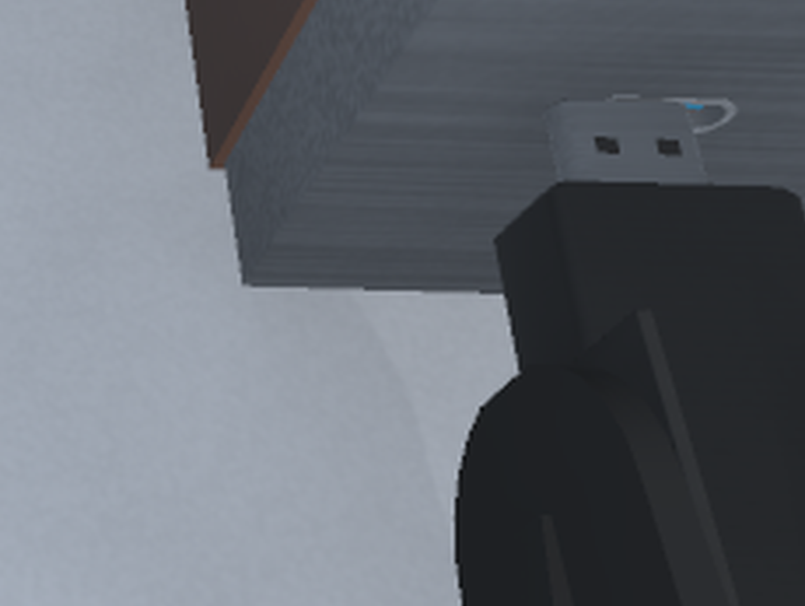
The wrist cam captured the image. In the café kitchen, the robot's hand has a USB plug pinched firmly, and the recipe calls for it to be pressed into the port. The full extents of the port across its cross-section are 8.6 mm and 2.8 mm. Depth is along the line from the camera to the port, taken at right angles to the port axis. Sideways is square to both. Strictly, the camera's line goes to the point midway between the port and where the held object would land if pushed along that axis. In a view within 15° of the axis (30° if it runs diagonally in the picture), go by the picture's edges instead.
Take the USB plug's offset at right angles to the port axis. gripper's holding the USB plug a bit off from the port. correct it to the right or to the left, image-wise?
to the right
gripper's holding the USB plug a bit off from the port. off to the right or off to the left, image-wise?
to the left
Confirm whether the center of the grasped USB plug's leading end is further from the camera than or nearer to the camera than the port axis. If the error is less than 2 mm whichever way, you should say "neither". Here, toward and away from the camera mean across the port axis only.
Nearer
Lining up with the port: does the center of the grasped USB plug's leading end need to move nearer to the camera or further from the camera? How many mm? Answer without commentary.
Further, 3.1 mm
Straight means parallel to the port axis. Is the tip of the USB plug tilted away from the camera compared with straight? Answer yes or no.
no
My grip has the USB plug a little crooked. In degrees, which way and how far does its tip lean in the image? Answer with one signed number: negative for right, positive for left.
-2°
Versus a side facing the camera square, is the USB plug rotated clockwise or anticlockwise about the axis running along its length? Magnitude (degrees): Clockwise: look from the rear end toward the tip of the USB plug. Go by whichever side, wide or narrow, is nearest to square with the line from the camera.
Clockwise, 34°
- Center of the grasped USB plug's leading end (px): [614, 107]
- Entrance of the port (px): [653, 115]
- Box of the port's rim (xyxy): [581, 101, 726, 129]
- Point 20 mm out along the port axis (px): [746, 417]
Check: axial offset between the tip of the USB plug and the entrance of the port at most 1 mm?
Yes
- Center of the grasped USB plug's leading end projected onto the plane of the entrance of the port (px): [612, 100]
